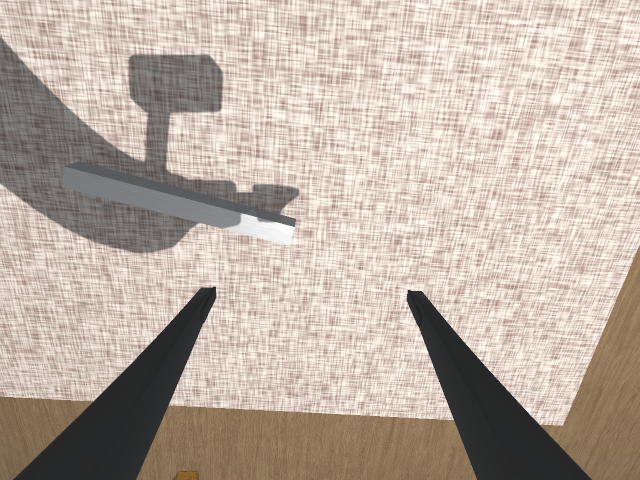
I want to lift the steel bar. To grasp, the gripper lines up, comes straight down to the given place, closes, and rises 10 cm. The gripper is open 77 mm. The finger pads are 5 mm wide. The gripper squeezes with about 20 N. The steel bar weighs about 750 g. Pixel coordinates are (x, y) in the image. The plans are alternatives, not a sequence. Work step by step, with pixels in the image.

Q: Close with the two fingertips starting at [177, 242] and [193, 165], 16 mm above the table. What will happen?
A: Way in: clear.
The fingers overlap it by 9 mm from their tips.
Width at the pads: 19 mm
Once gripped, the pads press on it head-on.
Weight: about 750 g
Center of mass: [185, 204], 1 mm horizontally from the middle of where it's gripped
The pads can hold that.
Answer: It's held firmly, and lifts cleanly.

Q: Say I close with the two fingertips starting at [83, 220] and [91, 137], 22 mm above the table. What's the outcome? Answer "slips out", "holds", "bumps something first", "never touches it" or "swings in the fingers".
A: Way in: clear.
The fingers overlap it by 3 mm from their tips.
Width at the pads: 18 mm
Once gripped, the pads press on it head-on.
Weight: about 750 g
Center of mass: [185, 204], 83 mm horizontally from the middle of where it's gripped
That's more twist than the pads can resist.
Answer: swings in the fingers

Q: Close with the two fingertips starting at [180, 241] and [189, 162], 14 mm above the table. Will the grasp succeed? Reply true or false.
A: Way in: clear.
The fingers overlap it by 11 mm from their tips.
Width at the pads: 19 mm
Once gripped, the pads press on it head-on.
Weight: about 750 g
Center of mass: [185, 204], 1 mm horizontally from the middle of where it's gripped
The pads can hold that.
Answer: true

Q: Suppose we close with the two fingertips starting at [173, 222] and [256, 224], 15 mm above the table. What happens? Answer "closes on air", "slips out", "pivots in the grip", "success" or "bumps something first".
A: Way in: a finger hits the steel bar at [255, 229].
Answer: bumps something first

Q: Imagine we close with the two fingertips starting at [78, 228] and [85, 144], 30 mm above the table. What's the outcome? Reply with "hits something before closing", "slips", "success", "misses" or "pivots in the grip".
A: Way in: clear.
Between the pads: nothing. They close 5 mm short of it.
Answer: misses

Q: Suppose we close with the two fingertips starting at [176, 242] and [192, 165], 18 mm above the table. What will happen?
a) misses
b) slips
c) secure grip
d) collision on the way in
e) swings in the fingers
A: Way in: clear.
The fingers overlap it by 7 mm from their tips.
Width at the pads: 19 mm
Once gripped, the pads press on it head-on.
Weight: about 750 g
Center of mass: [185, 204], 0 mm horizontally from the middle of where it's gripped
The pads can hold that.
Answer: c
